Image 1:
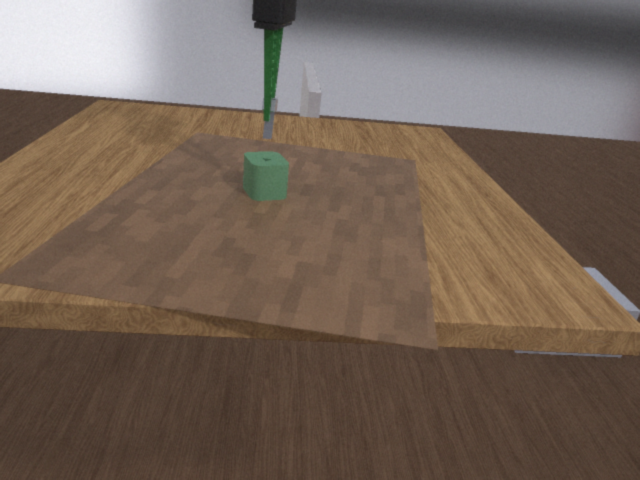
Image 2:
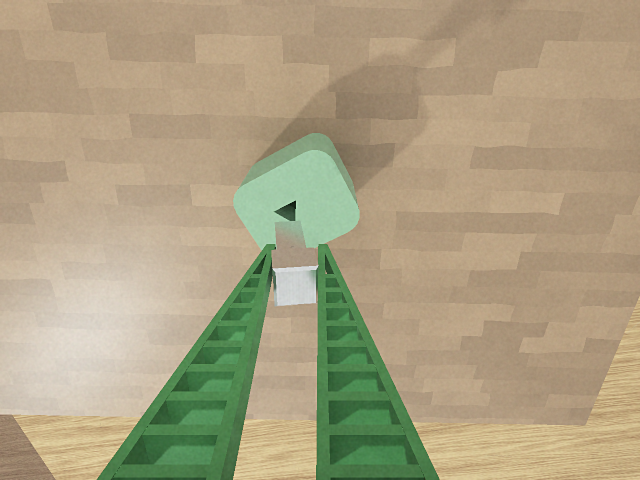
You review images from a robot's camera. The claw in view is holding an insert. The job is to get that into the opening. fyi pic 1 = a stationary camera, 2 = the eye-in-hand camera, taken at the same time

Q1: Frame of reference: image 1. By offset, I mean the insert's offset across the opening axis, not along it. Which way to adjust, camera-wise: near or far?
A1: Near.

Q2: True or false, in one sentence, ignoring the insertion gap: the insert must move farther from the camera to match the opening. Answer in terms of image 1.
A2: False, it must not move farther from the camera.

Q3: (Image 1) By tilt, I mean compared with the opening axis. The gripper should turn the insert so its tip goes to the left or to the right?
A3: So the tip goes to the right.

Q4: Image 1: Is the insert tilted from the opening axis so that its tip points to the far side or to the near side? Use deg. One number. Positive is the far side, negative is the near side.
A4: -7
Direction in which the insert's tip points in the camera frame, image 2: [-0.13, -0.45, 0.88]
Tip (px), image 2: (287, 228)
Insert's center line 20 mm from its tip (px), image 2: (290, 249)
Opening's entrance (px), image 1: (266, 159)
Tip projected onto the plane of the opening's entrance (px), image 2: (291, 207)
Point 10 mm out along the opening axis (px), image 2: (286, 219)

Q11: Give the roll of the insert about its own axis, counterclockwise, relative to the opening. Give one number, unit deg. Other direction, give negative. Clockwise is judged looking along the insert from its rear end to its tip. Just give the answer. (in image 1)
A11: -28
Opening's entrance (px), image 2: (288, 212)
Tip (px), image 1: (266, 138)
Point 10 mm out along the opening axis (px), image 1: (267, 151)
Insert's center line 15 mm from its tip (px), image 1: (267, 126)

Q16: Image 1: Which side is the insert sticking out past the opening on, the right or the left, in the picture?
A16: left

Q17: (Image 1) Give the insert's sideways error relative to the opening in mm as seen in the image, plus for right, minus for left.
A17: -2 mm
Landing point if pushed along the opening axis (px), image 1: (265, 158)
